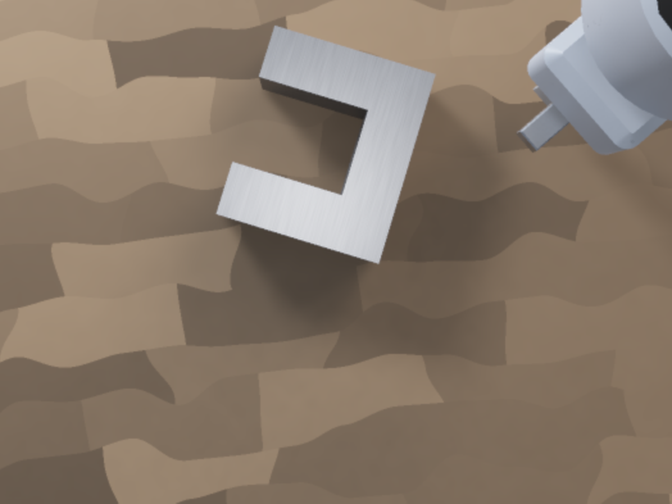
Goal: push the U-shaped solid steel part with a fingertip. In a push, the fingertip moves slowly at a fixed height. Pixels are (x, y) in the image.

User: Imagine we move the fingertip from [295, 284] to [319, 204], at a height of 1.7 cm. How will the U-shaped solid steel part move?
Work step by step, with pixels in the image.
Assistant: In the image, it goes mostly up.
The center of mass is at [336, 150].
The push's line passes through the center of mass.
Pushing up, through the center of mass, slides it with almost no turn.
Answer: It slides along with almost no turn.
